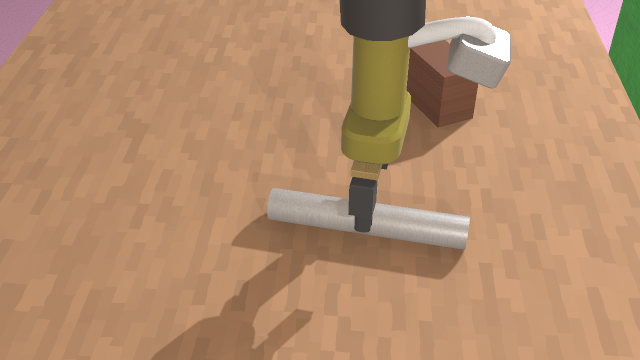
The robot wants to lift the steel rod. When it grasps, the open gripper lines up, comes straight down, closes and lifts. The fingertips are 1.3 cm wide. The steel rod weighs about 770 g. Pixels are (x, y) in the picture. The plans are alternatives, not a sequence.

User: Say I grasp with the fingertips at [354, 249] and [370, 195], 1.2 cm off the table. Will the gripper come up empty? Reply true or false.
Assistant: false

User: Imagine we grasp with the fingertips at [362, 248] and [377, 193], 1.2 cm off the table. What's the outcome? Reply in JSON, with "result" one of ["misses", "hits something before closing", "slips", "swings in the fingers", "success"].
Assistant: {"result": "success"}

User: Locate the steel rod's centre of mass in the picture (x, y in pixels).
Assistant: [367, 218]

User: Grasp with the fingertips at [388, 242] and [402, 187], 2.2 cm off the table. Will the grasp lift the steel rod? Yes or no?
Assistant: No

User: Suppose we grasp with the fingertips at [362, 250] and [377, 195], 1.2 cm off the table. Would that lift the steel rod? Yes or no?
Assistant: Yes

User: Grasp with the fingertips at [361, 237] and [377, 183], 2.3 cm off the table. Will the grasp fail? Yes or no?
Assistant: Yes

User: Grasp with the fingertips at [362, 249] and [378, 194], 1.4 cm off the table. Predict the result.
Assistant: It's held firmly, and lifts cleanly.
